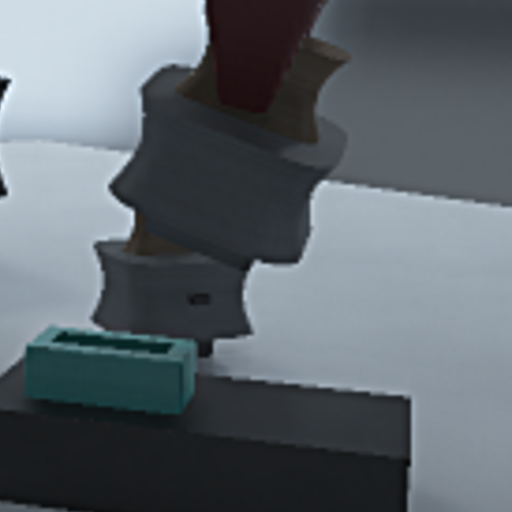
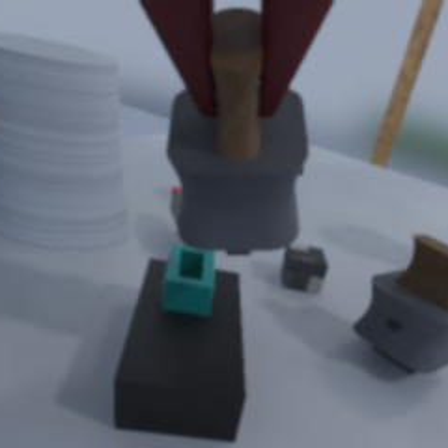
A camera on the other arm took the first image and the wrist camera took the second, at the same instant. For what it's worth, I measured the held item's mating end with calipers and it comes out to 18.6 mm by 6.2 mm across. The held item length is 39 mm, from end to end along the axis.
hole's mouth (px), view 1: (112, 342)
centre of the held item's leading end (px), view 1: (198, 245)
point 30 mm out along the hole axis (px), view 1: (119, 160)
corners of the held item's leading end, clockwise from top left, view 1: (154, 220), (250, 259), (244, 272), (145, 232)
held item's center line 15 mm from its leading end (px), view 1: (227, 166)
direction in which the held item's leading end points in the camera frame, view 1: [-0.29, 0.88, 0.38]
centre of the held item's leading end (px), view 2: (238, 231)
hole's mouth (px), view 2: (191, 264)
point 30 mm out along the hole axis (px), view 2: (204, 144)
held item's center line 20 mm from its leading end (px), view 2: (238, 149)
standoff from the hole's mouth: 15.1 mm
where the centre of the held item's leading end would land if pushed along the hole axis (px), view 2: (229, 288)
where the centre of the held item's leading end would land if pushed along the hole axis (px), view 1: (193, 333)
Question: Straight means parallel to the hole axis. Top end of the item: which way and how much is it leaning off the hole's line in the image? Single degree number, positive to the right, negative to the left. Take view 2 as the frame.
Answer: -10°
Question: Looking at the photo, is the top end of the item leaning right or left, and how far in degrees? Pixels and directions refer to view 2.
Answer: Left, 10°
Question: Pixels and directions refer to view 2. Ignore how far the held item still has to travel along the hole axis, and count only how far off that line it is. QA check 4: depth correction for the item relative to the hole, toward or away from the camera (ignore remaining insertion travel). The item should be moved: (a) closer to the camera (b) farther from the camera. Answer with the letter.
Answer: b
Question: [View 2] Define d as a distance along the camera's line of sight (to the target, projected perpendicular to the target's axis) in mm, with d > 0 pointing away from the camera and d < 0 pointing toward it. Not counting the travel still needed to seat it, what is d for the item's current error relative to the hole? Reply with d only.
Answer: -11.2
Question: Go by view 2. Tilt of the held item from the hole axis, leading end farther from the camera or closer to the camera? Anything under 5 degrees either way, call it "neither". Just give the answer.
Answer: farther
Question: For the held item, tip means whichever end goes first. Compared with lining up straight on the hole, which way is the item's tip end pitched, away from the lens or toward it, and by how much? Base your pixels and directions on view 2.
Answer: Away from the lens, 19°
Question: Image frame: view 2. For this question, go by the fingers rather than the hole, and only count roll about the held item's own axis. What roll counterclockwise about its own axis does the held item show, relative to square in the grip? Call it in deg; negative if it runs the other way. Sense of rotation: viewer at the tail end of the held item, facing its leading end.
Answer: 0
